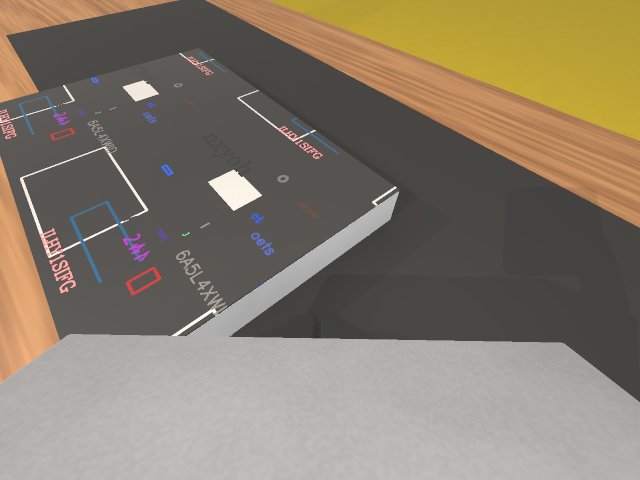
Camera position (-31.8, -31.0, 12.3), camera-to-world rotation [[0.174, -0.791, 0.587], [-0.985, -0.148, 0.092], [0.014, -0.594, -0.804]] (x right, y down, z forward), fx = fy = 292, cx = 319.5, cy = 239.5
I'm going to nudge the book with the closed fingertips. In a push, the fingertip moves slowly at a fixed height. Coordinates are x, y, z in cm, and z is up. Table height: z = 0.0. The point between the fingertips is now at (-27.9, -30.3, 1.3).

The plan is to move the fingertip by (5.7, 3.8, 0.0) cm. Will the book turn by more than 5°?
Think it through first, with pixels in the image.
The push goes from (317, 325) to (263, 205).
In the image, it goes mostly up.
The center of mass is at (175, 160).
The push's line passes right of the center of mass.
Pushing up, right of the center of mass, turns it counterclockwise.
Answer: Yes
